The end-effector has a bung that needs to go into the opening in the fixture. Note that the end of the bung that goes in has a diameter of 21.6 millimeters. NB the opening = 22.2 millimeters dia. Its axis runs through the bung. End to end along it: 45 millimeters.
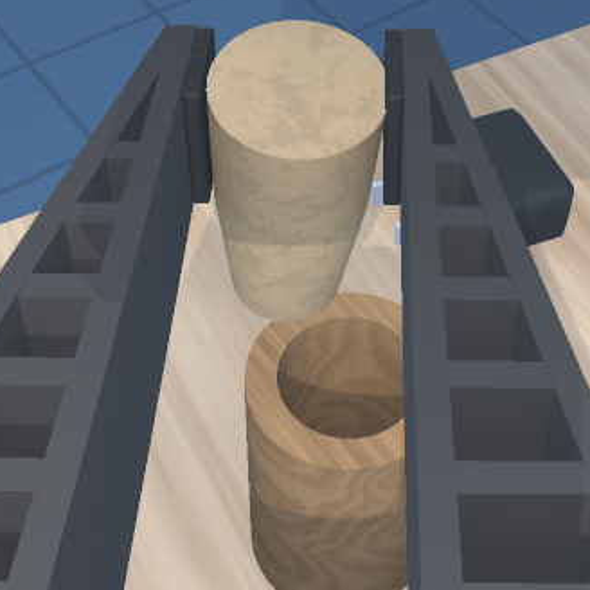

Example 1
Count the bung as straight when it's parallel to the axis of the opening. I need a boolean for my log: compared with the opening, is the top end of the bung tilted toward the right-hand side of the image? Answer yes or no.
yes
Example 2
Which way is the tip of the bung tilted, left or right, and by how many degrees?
Left, 2 degrees
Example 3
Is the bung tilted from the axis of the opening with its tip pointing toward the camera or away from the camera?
away
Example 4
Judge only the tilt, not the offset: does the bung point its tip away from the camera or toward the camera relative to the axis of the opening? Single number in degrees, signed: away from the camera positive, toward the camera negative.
8
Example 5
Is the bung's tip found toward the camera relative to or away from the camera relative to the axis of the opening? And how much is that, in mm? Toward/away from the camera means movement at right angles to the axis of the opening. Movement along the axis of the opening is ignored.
away, 10 mm
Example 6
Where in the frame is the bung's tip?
[286, 274]
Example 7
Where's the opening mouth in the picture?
[348, 375]
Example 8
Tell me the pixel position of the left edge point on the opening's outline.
[277, 374]
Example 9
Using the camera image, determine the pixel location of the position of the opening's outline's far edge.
[348, 316]
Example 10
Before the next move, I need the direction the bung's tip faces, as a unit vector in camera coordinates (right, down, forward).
[-0.10, 0.65, 0.75]
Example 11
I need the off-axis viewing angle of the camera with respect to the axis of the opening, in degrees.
34°
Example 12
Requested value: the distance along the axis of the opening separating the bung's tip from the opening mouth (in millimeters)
12 mm
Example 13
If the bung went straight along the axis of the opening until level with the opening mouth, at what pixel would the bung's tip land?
[286, 320]
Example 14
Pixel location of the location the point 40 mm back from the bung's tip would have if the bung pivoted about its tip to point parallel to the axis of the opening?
[286, 79]
